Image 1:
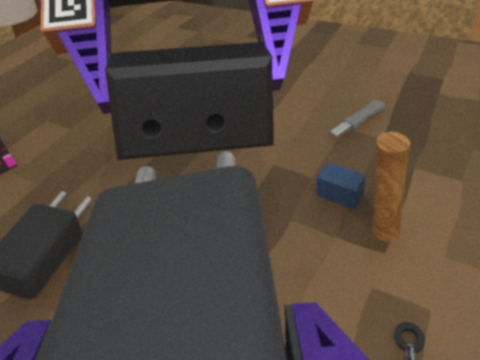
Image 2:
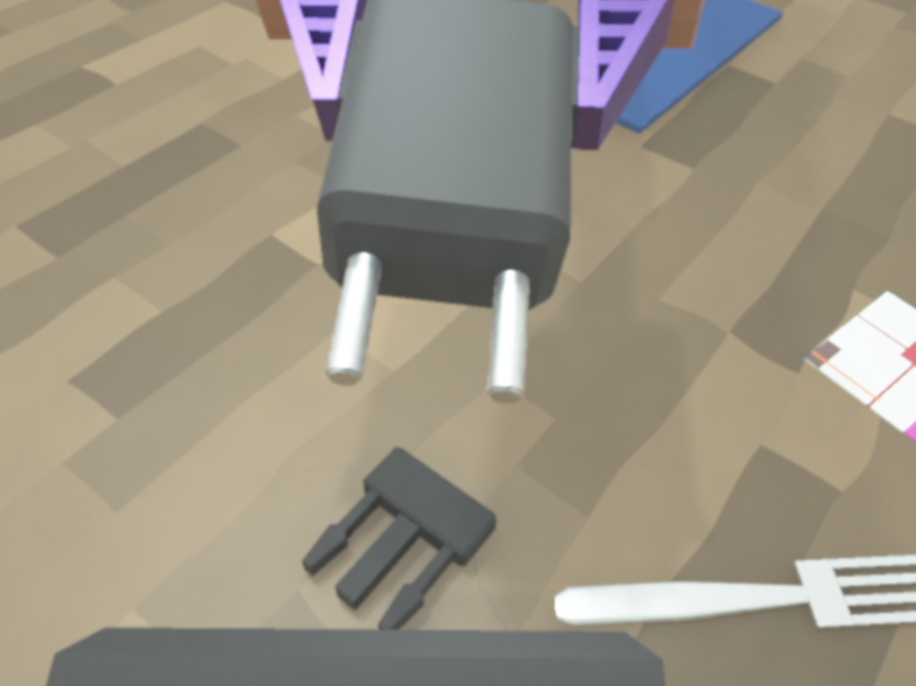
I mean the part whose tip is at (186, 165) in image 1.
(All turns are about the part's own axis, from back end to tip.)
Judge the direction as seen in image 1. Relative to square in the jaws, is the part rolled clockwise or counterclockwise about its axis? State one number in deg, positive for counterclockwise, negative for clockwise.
+8
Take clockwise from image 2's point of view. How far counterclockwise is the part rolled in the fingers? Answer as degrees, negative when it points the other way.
-8
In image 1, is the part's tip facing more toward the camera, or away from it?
away
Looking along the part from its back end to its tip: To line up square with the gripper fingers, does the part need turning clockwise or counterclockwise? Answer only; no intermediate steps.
clockwise
